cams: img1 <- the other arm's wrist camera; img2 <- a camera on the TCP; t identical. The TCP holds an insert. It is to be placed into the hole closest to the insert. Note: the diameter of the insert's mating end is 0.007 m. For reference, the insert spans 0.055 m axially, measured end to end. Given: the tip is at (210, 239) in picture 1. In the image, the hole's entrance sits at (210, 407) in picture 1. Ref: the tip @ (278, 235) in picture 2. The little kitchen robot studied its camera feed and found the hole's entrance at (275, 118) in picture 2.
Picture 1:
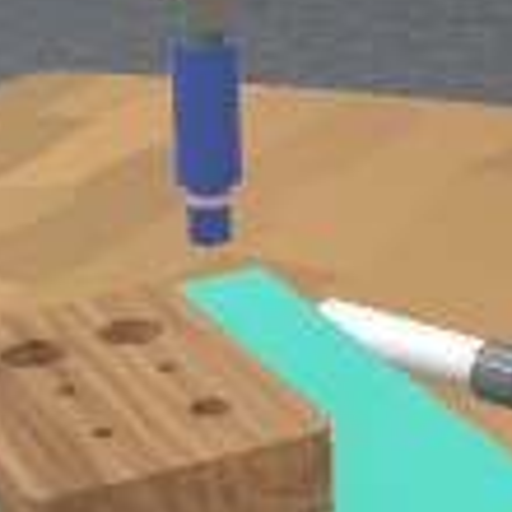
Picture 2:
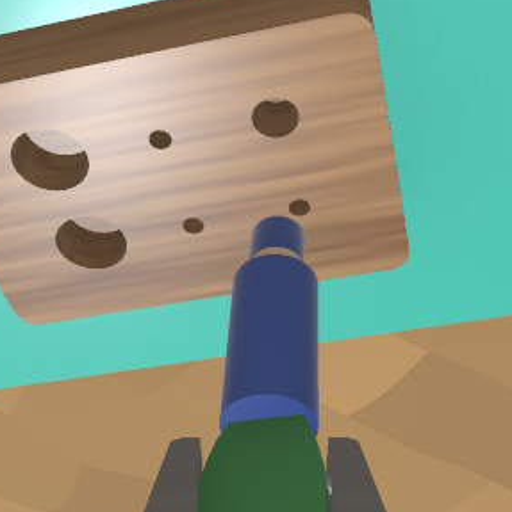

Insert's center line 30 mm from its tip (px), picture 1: (204, 53)
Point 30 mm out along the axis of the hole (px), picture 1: (198, 236)
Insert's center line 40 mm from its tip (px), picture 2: (265, 491)
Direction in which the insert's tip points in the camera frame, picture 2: [0.04, -0.68, 0.73]
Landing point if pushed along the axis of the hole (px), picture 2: (277, 108)
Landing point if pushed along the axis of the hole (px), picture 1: (221, 406)

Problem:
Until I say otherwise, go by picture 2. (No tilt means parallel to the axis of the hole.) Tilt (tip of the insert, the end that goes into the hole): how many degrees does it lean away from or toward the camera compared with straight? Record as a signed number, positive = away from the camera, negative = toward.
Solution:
2.7°

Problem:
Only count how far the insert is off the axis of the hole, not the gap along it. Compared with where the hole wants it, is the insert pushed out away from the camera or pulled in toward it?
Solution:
Pulled in

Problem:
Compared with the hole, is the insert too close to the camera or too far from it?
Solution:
Too close

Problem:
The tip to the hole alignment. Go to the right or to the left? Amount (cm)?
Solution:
Left, 0.03 cm

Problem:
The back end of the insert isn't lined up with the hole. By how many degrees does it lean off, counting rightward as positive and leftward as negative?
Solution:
-1.9°

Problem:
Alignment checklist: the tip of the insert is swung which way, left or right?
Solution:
right

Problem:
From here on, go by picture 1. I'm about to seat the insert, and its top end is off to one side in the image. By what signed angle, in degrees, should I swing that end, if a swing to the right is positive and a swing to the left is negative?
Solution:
-2.3°
